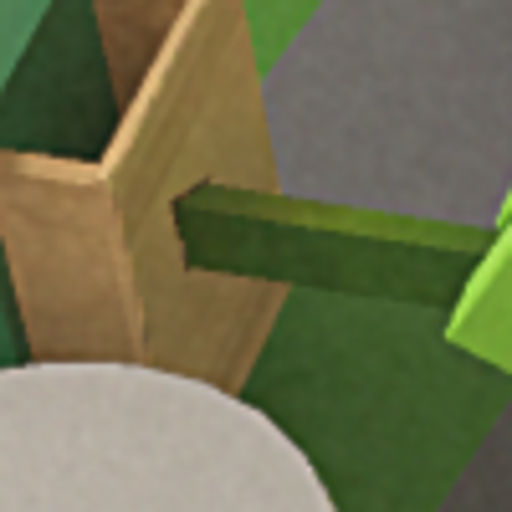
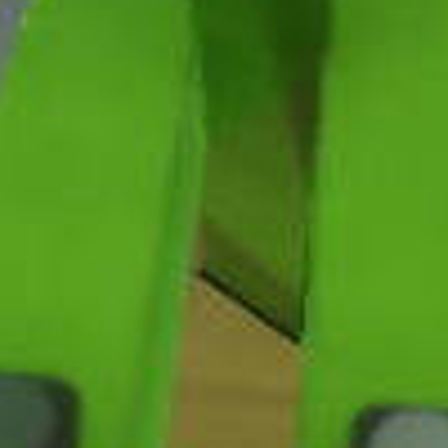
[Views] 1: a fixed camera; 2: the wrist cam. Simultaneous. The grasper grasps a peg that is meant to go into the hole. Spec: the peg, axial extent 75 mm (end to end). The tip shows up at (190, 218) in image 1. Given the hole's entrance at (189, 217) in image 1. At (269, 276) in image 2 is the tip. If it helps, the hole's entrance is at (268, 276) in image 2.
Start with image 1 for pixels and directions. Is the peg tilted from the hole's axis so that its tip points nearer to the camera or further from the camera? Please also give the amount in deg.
0°
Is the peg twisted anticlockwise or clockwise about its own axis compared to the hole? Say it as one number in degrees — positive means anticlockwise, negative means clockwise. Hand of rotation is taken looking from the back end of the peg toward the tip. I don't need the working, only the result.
0
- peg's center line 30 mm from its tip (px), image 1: (451, 260)
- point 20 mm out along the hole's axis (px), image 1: (363, 245)
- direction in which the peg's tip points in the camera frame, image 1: [-0.97, -0.16, 0.16]
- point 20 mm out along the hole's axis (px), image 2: (271, 206)
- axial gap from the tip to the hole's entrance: 0 mm
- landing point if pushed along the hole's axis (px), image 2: (269, 276)
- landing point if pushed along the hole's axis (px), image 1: (189, 218)
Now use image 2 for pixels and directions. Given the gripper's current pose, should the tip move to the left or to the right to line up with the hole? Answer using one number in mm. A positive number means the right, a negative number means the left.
0
